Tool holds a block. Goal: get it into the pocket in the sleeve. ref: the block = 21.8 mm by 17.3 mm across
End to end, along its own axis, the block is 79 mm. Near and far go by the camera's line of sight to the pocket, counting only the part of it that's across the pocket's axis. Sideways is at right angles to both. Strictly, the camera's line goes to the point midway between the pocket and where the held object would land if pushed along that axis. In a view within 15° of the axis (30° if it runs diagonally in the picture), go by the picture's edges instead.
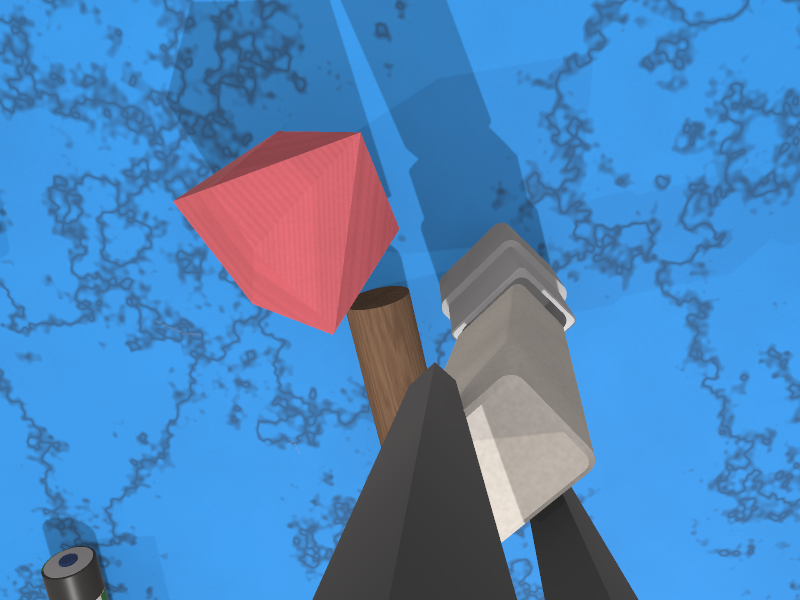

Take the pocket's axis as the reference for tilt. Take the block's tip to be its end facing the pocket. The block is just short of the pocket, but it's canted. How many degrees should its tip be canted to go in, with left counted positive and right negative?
+5.3°

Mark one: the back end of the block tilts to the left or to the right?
left

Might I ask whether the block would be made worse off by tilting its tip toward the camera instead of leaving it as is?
No

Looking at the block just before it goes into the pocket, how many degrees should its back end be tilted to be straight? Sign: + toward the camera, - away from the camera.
-10.2°

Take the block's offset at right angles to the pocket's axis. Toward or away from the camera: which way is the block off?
Toward the camera

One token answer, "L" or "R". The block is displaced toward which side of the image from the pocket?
L

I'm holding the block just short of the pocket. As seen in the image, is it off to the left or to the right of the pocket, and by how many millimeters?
To the left, 2 mm

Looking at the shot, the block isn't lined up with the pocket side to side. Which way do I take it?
Right
